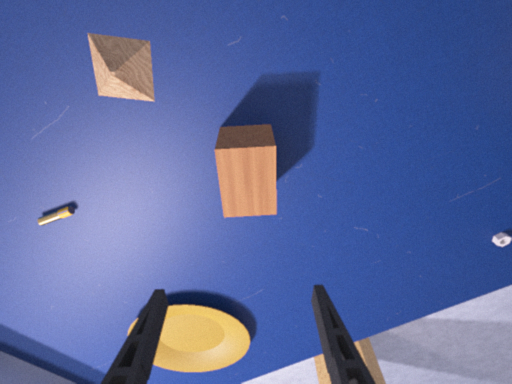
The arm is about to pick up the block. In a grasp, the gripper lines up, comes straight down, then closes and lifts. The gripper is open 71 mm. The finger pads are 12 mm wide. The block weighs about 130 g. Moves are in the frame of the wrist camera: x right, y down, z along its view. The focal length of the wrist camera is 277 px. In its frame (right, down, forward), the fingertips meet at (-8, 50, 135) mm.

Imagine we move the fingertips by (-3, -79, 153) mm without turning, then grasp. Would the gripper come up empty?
No.
